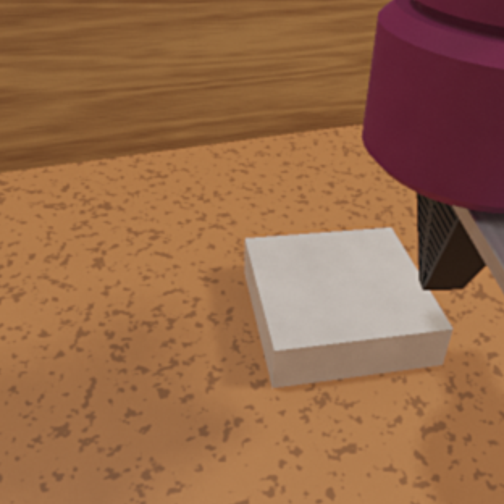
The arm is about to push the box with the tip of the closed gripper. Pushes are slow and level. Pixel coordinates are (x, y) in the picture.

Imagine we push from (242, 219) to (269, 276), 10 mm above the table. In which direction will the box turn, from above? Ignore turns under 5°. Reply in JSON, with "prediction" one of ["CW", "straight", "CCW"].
{"prediction": "CCW"}
